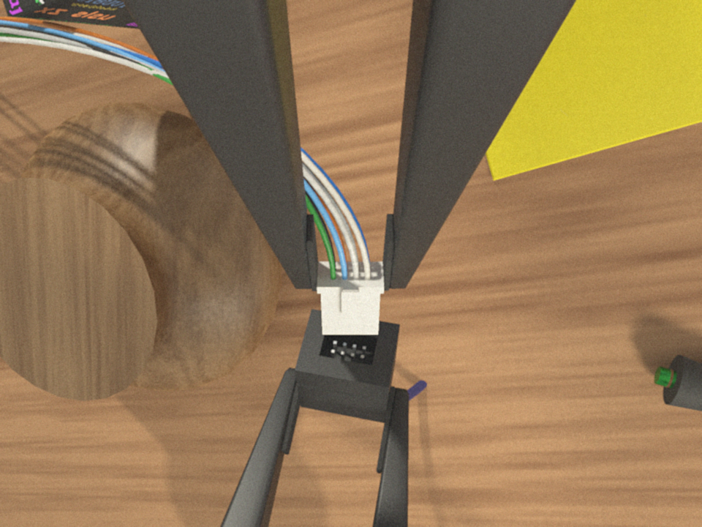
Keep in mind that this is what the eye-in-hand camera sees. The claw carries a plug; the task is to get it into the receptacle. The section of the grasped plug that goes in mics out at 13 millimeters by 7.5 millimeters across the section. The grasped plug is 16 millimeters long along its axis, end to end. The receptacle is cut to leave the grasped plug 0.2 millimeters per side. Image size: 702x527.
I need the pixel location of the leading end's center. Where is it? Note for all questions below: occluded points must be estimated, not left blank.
(350, 323)
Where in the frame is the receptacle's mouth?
(348, 346)
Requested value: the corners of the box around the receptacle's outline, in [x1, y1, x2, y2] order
[318, 328, 377, 365]
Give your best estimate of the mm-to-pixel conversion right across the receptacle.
4.0
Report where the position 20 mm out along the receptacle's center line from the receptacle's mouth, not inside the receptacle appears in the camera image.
(348, 303)
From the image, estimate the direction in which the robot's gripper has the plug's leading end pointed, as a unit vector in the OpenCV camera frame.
[0.00, 0.73, 0.69]
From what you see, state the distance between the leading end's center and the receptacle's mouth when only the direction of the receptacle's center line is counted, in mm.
8.5 mm
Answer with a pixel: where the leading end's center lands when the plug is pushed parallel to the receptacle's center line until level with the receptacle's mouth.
(350, 340)
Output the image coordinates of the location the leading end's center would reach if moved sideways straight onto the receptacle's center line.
(348, 329)
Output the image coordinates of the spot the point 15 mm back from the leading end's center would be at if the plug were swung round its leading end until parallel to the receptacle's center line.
(350, 288)
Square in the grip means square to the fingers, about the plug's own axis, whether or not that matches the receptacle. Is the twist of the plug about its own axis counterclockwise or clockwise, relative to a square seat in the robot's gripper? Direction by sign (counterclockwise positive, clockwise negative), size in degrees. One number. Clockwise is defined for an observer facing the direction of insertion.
0
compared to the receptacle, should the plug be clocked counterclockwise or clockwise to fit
clockwise
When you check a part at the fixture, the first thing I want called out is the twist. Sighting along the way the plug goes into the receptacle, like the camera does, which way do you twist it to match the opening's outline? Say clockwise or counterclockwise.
clockwise
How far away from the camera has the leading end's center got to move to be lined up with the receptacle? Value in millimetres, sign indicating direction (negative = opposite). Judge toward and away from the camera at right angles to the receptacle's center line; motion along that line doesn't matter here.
-1.8
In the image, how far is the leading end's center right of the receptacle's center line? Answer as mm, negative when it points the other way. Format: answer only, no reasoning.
0.4
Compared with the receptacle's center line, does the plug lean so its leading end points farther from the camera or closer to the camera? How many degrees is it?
Closer, 11 deg
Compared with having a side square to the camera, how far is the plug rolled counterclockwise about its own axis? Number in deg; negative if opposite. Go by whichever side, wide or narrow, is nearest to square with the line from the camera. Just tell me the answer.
0
